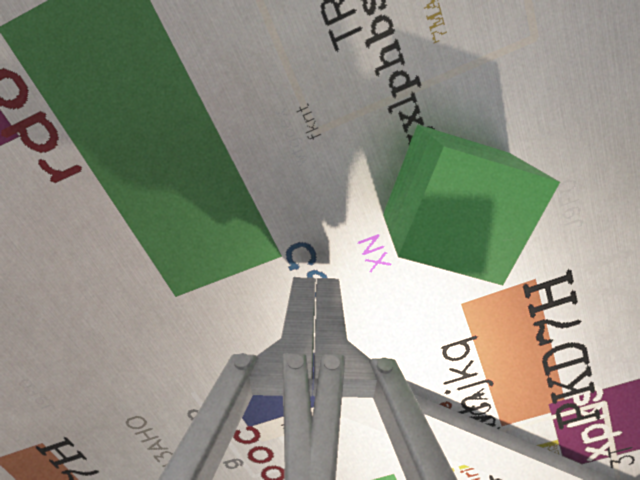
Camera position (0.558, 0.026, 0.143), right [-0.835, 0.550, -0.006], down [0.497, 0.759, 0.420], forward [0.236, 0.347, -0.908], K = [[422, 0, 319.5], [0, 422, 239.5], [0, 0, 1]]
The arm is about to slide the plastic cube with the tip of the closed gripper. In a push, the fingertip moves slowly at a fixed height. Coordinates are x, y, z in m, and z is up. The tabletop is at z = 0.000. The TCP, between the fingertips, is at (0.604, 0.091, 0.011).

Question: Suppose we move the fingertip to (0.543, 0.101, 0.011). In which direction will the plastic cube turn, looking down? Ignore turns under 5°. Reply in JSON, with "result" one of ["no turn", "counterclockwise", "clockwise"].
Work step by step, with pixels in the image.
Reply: The push goes from (315, 286) to (484, 223).
In the image, it goes mostly right.
The center of mass is at (458, 201). Projected to the push's height, it's at (453, 195).
The push's line passes below the center of mass.
Pushing right, below the center of mass, turns it counterclockwise.
Answer: {"result": "counterclockwise"}
